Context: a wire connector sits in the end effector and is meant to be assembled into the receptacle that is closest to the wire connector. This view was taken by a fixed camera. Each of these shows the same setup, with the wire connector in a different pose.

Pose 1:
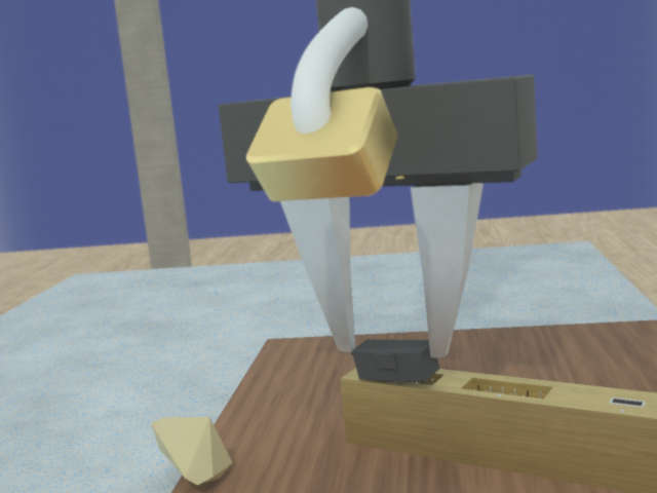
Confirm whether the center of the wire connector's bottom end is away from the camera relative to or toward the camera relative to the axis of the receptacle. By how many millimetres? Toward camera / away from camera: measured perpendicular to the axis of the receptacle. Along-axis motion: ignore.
6.7 mm toward

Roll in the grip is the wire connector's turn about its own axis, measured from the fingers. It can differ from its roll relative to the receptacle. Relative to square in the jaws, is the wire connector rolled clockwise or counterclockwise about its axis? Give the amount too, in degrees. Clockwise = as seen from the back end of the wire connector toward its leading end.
10° clockwise

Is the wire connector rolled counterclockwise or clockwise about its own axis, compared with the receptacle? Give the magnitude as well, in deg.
5° clockwise

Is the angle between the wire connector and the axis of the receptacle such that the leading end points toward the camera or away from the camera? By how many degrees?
2° away
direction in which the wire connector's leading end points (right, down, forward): [0.25, 0.94, 0.21]

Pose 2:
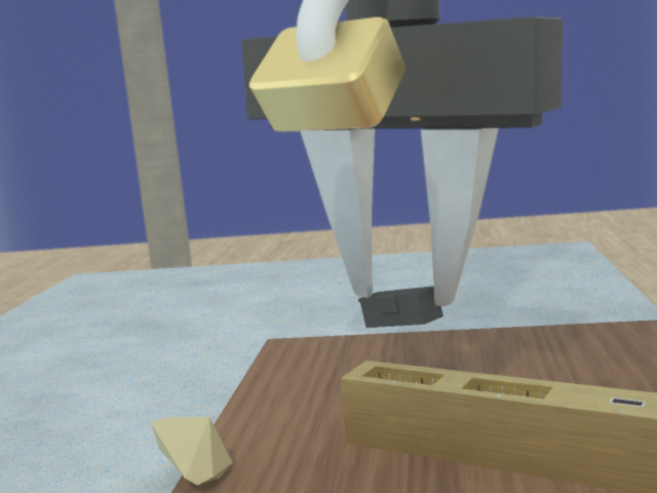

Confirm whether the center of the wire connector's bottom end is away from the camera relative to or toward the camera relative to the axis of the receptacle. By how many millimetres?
5.3 mm toward

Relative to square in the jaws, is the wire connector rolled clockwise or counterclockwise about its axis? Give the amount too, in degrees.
15° clockwise

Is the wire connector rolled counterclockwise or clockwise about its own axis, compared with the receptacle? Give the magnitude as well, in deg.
14° clockwise

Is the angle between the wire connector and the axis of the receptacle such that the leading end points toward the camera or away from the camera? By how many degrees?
8° toward
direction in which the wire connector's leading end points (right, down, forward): [0.22, 0.97, 0.05]

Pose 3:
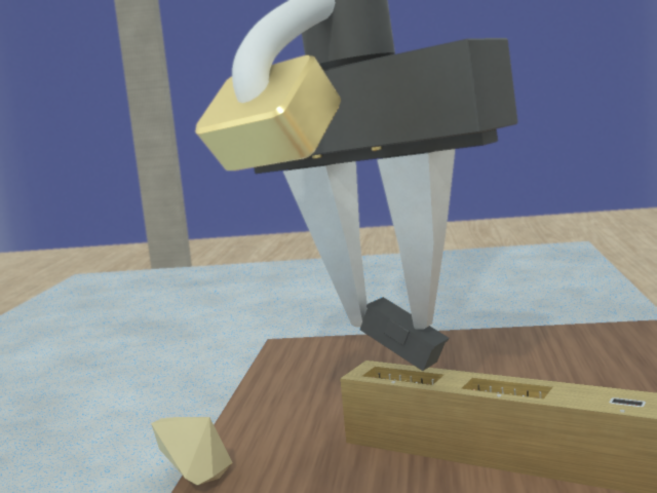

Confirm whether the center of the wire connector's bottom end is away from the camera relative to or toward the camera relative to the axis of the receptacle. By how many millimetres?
2.4 mm toward

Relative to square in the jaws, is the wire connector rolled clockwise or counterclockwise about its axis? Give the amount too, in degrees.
1° counterclockwise

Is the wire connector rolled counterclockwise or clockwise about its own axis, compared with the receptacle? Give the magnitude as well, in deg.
5° clockwise

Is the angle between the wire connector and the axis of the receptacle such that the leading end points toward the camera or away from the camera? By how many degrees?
13° away
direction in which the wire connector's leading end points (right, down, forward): [-0.29, 0.87, 0.41]

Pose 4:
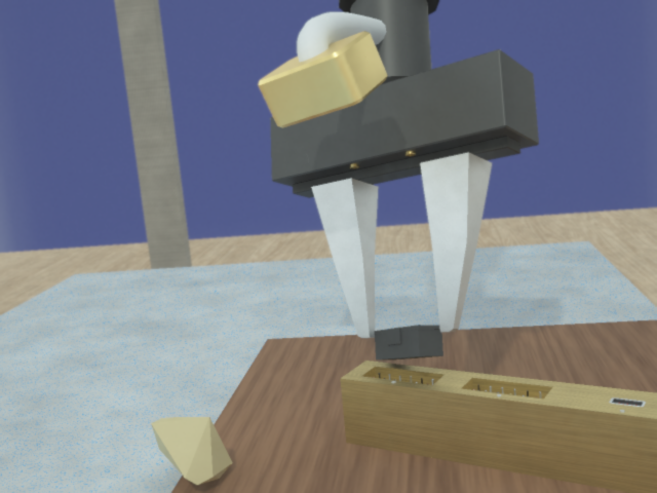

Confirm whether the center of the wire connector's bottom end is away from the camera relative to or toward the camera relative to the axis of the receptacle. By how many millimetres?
4.8 mm away

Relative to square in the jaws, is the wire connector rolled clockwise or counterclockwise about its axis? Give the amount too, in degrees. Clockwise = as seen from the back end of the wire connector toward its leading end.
24° clockwise

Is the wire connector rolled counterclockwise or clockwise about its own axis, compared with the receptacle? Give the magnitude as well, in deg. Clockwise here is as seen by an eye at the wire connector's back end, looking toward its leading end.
28° clockwise

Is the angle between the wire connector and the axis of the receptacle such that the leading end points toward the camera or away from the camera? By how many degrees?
21° toward
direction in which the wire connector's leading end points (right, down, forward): [0.04, 0.99, -0.17]
